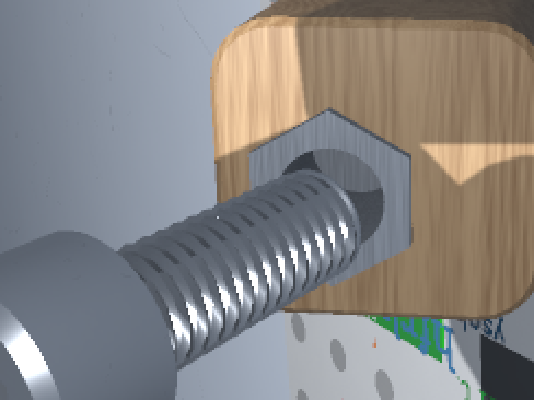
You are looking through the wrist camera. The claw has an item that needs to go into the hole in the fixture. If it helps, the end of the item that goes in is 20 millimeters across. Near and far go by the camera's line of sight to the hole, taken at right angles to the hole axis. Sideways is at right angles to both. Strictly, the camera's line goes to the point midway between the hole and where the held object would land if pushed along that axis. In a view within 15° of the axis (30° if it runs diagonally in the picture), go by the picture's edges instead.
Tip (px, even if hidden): [318, 221]
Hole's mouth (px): [330, 200]
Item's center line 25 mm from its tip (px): [219, 272]
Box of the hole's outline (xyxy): [276, 148, 384, 251]
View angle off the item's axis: 44°
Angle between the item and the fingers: 33°
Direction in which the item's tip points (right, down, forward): [0.54, -0.27, 0.80]
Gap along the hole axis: 11 mm
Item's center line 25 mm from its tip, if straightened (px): [287, 279]
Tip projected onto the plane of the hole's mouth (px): [330, 200]
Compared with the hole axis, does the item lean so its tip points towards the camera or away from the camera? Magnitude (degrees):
15° towards
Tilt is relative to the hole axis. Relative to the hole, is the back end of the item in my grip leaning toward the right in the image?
No
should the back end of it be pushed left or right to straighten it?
right
